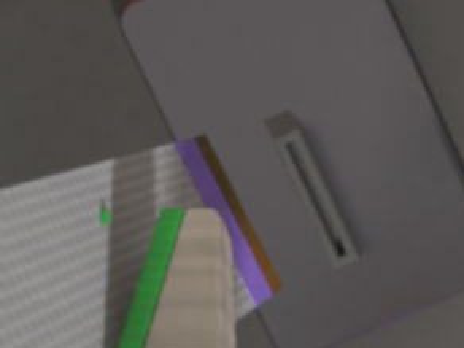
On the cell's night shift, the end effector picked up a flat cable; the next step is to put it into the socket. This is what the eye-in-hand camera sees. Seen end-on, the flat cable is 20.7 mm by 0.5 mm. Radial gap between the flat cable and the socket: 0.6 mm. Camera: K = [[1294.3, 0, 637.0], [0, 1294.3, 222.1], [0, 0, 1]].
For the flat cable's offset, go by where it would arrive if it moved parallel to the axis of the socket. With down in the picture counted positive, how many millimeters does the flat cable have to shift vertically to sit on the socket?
8 mm

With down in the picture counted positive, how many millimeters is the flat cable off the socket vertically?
-8 mm

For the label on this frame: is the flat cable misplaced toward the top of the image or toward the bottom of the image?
Top

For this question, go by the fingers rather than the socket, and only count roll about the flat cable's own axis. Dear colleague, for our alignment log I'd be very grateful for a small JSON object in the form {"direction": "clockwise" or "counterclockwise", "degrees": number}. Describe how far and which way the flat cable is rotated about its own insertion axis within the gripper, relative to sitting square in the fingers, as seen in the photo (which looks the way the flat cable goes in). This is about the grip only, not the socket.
{"direction": "counterclockwise", "degrees": 24}

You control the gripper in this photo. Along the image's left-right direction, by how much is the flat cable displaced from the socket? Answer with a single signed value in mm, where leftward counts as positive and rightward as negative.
-9 mm

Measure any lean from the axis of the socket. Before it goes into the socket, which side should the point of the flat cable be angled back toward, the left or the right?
It should be angled back toward the left.
